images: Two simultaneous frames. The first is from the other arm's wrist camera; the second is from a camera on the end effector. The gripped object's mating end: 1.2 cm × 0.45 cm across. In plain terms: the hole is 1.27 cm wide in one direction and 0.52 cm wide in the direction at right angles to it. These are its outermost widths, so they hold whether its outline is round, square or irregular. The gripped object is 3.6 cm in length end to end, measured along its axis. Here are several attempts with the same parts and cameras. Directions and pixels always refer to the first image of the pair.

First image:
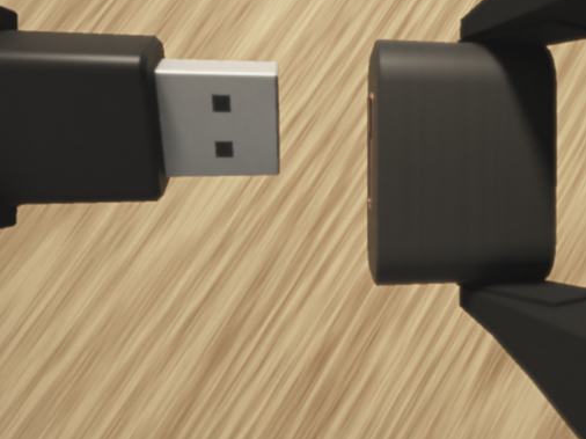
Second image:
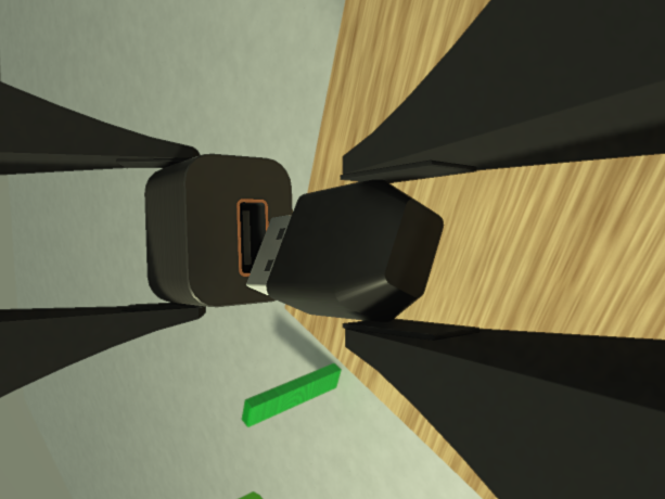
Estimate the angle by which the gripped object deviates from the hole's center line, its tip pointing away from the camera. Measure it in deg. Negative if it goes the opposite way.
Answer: 3.5
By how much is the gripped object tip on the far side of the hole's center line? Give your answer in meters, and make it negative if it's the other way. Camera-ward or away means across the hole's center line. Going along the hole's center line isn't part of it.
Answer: -0.0028
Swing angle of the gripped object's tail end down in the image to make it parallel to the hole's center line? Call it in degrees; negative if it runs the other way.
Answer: -0.6
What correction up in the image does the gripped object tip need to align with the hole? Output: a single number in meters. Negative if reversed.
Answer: -0.0035
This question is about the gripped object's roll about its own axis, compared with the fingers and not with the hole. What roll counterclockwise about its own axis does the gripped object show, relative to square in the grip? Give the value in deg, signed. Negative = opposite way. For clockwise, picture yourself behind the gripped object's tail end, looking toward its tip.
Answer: -24.1
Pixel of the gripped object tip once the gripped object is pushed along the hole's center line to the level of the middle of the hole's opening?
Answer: (372, 121)
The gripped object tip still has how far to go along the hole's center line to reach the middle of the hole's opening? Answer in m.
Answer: 0.0103 m

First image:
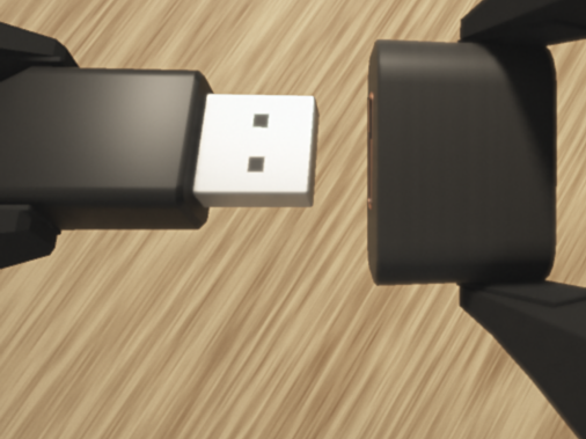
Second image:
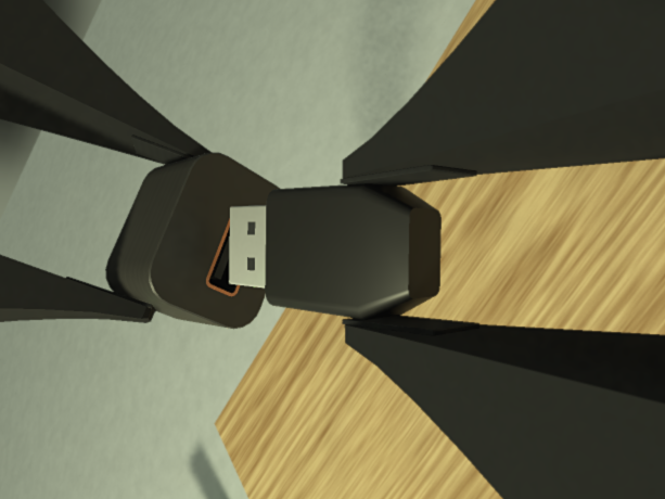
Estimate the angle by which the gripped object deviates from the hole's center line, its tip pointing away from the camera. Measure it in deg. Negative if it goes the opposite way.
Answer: -5.7
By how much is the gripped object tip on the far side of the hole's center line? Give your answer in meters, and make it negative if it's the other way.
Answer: -0.0029
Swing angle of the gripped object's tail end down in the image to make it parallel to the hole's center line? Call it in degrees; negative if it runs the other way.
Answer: 0.1
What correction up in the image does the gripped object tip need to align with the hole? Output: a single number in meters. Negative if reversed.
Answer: 0.0001
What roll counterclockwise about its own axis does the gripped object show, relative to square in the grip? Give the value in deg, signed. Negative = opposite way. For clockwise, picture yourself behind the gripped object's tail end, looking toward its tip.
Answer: 0.1
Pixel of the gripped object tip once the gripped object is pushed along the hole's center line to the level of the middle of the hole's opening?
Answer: (372, 151)
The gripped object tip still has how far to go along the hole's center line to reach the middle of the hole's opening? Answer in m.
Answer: 0.0064 m

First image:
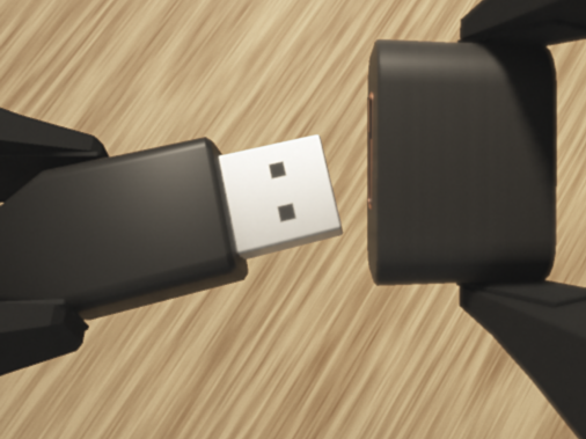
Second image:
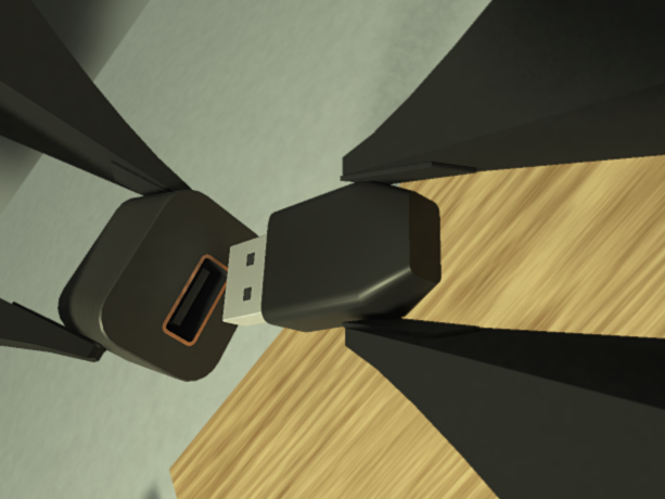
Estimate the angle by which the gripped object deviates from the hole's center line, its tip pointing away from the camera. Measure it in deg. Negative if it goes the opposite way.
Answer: 1.0
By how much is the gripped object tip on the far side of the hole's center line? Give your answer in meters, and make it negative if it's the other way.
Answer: 0.0024
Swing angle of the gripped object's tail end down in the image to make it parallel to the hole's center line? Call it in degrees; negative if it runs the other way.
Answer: -13.3
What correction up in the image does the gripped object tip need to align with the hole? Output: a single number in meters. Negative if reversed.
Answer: 0.0041
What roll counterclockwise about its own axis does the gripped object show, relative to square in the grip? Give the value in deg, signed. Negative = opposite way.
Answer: -15.9
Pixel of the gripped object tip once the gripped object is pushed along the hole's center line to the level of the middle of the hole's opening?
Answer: (369, 184)
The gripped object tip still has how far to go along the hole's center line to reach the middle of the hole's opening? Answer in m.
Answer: 0.0045 m

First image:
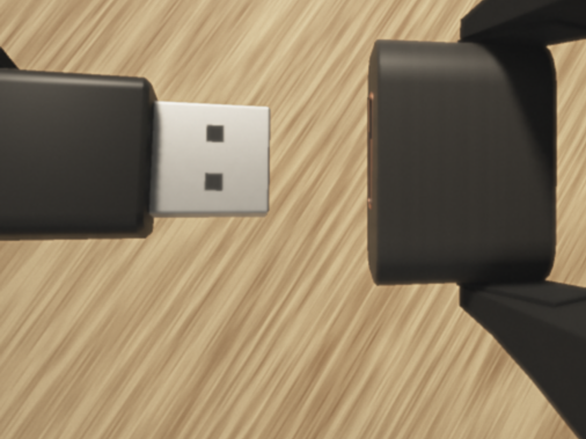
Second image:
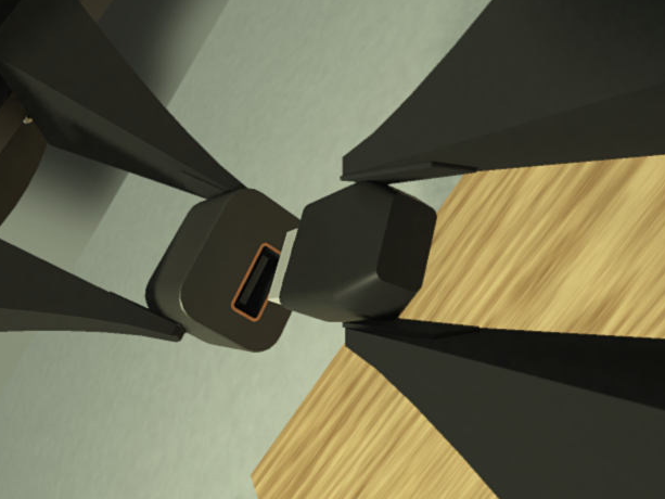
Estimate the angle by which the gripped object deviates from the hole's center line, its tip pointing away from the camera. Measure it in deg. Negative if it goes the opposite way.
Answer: 8.7
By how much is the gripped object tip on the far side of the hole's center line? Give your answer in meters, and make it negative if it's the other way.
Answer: -0.0014
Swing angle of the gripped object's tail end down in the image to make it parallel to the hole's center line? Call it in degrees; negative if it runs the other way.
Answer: 1.2
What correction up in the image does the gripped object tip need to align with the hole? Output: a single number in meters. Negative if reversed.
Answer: 0.0014
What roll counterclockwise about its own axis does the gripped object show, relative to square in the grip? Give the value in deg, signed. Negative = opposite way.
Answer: -19.9
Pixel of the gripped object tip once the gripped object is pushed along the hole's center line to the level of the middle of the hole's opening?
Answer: (371, 162)
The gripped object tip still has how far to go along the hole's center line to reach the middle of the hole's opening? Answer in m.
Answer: 0.0115 m

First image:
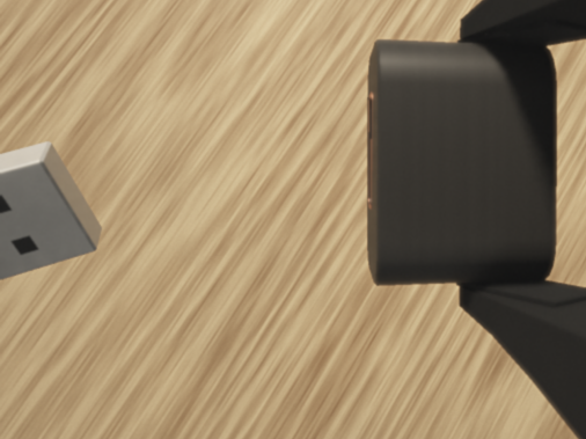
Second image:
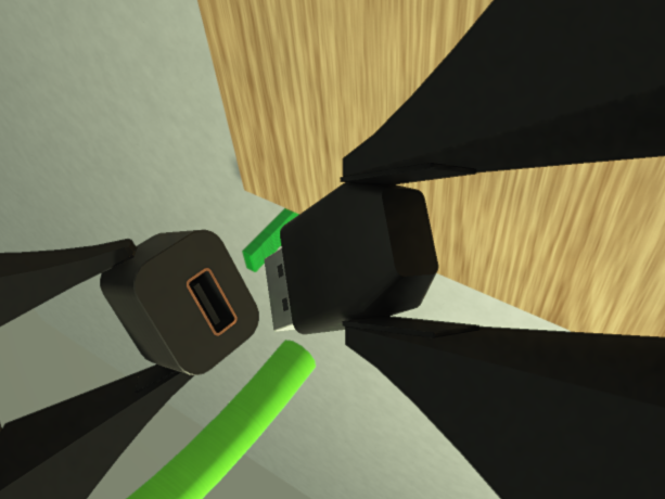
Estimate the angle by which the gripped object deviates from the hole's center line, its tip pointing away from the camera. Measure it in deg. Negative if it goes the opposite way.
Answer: 0.4
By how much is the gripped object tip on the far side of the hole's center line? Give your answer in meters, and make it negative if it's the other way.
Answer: -0.0021
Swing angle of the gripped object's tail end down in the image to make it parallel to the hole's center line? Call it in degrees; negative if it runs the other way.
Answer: -17.3
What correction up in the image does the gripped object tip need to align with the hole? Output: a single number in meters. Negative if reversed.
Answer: 0.0052
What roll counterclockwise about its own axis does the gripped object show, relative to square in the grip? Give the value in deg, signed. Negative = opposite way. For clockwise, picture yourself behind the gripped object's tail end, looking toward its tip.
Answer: 1.2
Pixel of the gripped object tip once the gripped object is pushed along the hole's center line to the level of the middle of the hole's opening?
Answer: (371, 194)
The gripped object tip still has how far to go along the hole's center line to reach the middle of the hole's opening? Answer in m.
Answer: 0.0313 m
